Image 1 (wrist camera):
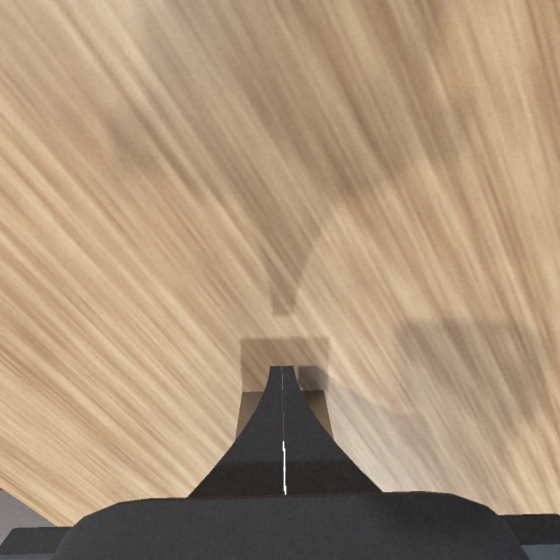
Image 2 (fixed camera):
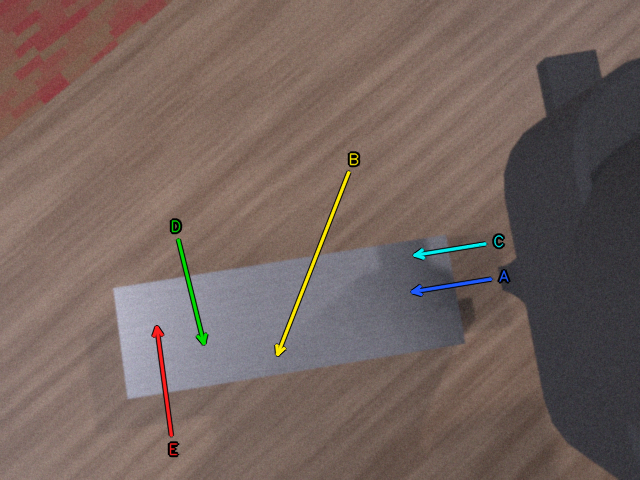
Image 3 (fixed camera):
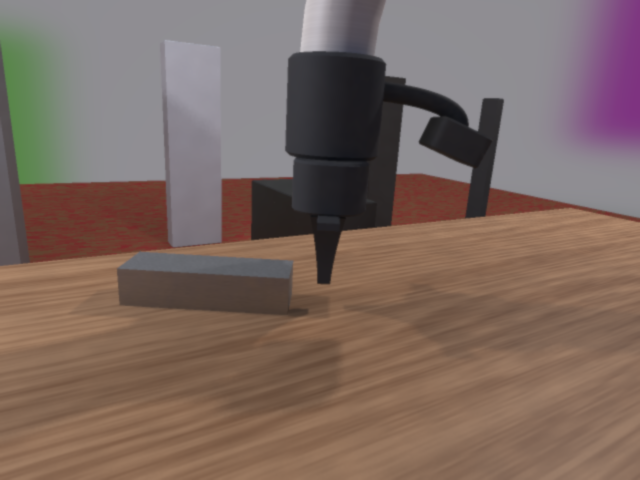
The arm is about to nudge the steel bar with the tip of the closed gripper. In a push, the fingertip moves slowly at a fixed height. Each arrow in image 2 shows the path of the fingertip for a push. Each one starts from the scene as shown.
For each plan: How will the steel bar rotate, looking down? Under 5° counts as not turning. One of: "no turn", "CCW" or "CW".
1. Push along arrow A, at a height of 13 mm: no turn
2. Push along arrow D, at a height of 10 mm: CCW
